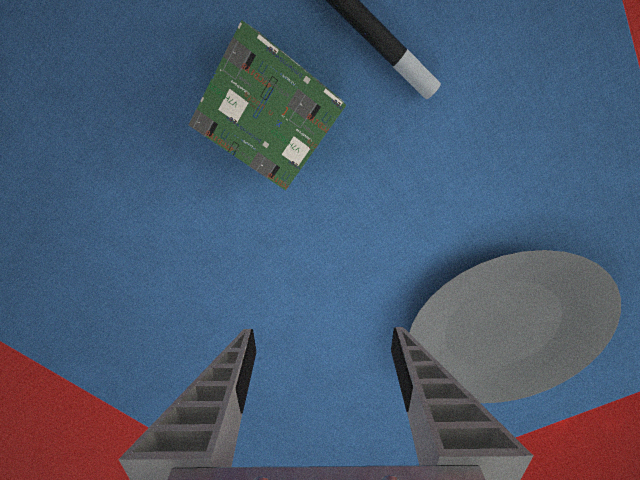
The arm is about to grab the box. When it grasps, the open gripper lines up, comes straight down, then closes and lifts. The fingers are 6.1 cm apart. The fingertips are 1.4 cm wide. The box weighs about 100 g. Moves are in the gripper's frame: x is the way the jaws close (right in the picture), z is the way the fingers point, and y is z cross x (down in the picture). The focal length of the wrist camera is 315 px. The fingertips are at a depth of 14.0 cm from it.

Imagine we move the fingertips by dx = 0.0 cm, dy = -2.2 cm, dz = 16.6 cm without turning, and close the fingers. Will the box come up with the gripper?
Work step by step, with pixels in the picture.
Open fingertips: [286, 179] and [355, 178]
Their height above the table: 3.7 cm
Way in: a finger hits the box at [283, 189].
Answer: No.

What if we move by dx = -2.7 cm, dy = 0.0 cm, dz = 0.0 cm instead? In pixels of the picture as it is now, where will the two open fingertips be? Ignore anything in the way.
[194, 341] and [331, 339]

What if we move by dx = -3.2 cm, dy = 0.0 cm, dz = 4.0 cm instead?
[211, 287] and [320, 286]

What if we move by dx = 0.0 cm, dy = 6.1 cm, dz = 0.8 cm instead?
[269, 409] and [379, 408]

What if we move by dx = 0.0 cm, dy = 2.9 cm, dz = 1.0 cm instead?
[264, 366] and [383, 365]

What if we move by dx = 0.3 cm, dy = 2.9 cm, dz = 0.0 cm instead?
[267, 383] and [392, 382]

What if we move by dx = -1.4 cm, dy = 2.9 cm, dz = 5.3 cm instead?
[253, 310] and [349, 309]

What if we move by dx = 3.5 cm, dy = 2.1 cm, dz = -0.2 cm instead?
[332, 376] and [462, 374]

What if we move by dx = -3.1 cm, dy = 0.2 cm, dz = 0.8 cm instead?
[193, 331] and [323, 329]
